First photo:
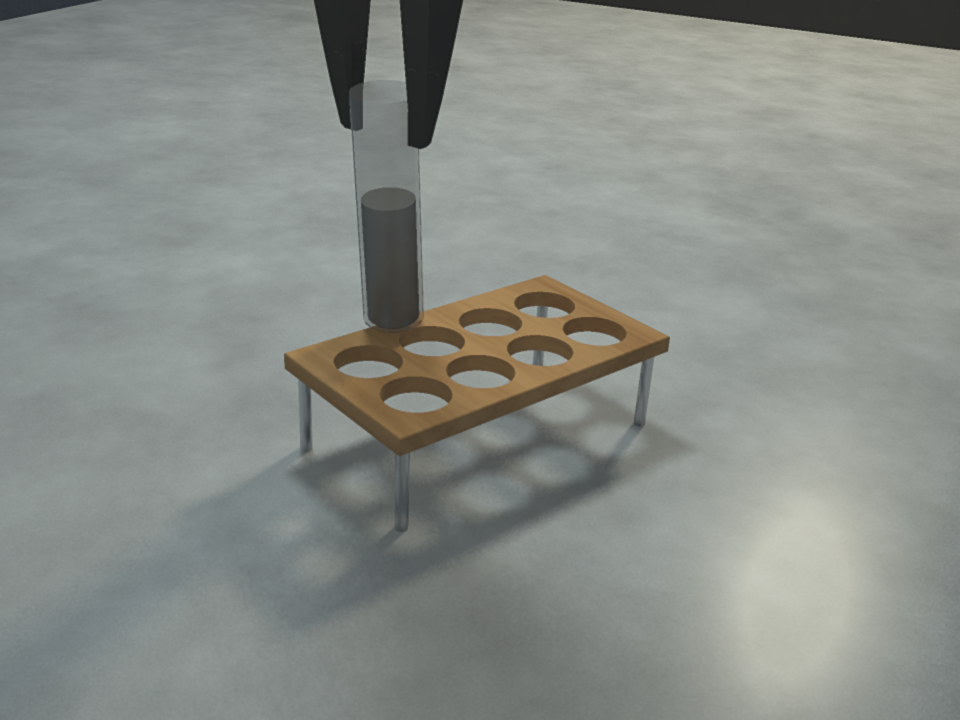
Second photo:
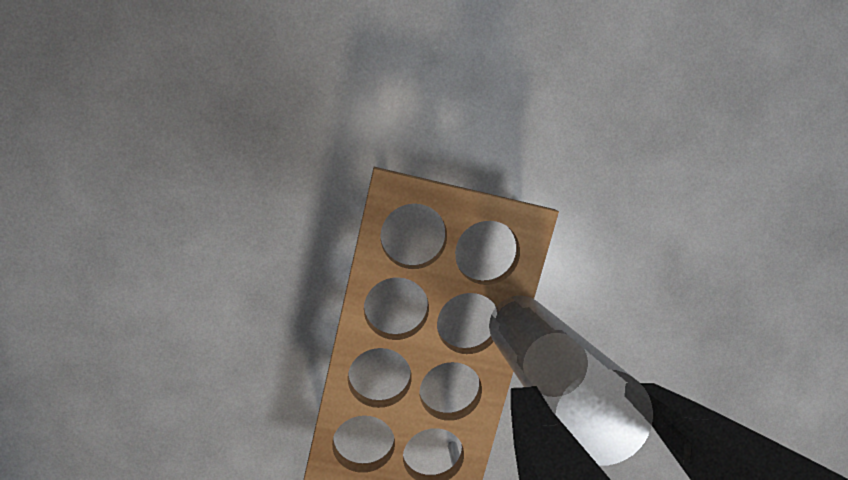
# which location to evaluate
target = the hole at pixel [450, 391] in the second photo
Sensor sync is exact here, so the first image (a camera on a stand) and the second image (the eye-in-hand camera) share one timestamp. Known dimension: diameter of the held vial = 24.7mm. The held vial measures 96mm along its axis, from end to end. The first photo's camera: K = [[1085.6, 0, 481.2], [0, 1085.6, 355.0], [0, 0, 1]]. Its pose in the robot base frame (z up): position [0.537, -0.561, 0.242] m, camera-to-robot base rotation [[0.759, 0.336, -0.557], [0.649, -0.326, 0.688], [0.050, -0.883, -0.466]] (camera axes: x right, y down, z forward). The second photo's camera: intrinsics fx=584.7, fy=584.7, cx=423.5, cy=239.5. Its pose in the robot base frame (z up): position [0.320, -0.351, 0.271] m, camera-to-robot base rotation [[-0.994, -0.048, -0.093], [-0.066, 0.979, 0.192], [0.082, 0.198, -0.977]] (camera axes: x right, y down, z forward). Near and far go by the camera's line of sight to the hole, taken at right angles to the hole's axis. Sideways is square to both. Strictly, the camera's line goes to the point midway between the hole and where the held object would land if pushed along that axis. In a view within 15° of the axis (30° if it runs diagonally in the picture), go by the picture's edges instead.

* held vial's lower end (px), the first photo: (393, 318)
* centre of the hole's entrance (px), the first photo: (490, 321)
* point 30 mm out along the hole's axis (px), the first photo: (494, 255)
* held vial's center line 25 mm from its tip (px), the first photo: (391, 264)
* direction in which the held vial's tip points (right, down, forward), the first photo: [-0.01, 0.84, 0.55]
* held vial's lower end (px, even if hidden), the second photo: (518, 324)
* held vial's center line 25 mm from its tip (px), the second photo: (533, 341)
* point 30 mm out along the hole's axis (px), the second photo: (461, 428)
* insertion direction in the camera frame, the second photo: [-0.08, -0.20, 0.98]
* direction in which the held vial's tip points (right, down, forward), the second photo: [-0.06, -0.10, 0.99]
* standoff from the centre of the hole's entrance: 3.4 mm
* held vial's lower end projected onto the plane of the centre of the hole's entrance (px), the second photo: (516, 321)
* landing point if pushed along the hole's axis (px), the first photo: (393, 325)

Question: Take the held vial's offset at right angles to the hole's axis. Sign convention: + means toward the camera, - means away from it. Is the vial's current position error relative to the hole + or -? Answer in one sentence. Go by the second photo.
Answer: The error is +.

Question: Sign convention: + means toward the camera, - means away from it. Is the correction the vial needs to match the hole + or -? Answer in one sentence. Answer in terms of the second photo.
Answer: The correction is -.

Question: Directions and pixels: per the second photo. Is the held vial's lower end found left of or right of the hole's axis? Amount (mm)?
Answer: 37.2 mm right

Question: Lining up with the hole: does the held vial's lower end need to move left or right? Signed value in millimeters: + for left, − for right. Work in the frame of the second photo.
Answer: 37.2

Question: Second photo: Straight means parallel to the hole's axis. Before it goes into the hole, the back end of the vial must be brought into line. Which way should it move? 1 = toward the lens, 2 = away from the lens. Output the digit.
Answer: 2

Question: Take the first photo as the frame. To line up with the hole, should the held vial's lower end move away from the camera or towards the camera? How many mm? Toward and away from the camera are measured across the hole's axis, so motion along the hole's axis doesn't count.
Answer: 7.2 mm away

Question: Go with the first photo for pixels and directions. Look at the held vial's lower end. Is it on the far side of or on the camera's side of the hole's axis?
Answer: camera's side

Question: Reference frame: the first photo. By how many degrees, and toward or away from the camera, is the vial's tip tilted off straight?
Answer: 5 degrees, away from the camera.

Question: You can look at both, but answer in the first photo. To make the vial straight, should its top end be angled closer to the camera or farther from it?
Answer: It should be angled farther from the camera.
